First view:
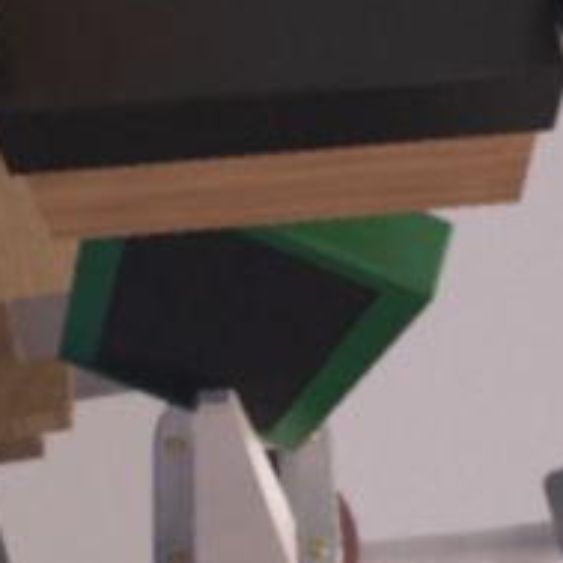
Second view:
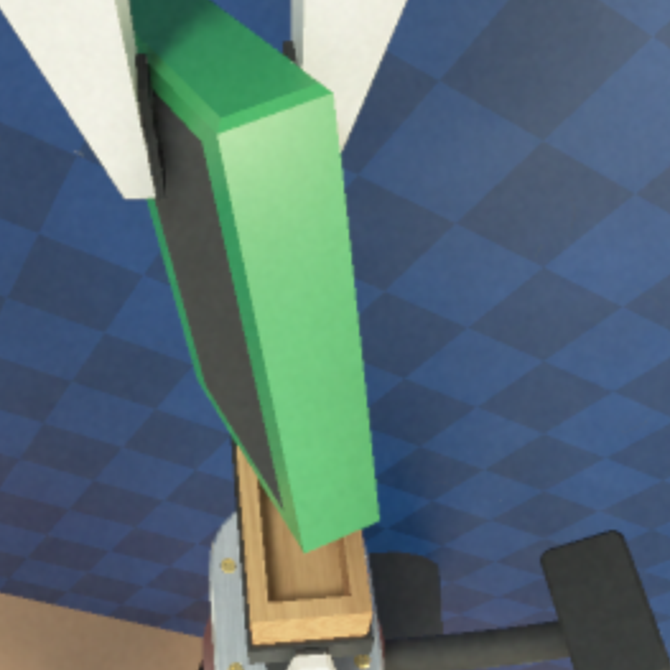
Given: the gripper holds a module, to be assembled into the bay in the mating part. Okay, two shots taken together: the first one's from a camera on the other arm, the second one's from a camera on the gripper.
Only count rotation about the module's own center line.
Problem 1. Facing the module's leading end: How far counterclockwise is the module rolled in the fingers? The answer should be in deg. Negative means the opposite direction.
-19

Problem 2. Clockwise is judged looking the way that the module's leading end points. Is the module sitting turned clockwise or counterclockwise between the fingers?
Counterclockwise

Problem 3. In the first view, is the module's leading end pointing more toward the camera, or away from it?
Toward

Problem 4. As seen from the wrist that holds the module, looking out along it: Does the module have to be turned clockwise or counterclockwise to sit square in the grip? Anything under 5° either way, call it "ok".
Clockwise

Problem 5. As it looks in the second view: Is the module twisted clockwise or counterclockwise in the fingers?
Counterclockwise
